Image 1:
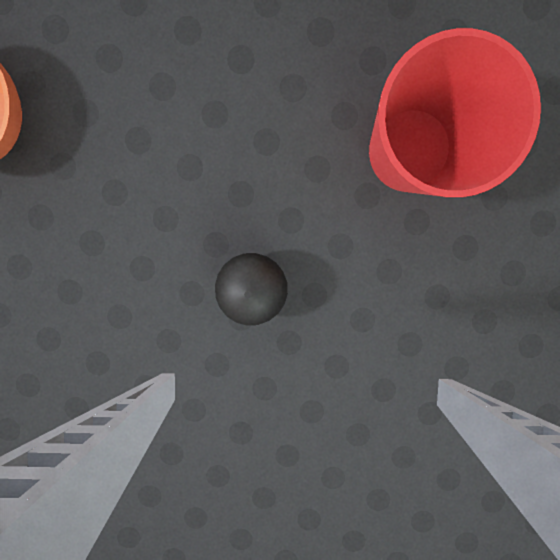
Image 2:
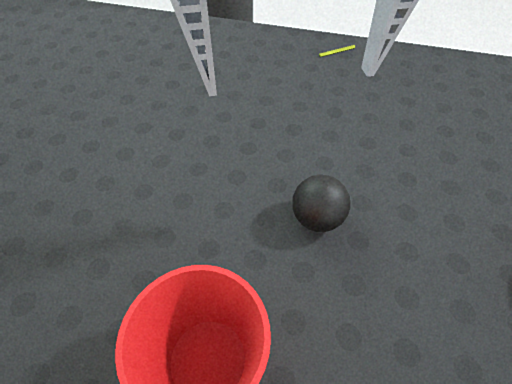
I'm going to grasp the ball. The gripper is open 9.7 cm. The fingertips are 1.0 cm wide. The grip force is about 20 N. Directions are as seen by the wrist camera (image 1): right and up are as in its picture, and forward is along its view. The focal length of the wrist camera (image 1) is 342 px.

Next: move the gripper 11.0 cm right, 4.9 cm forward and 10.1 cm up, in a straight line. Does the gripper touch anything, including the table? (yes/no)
no
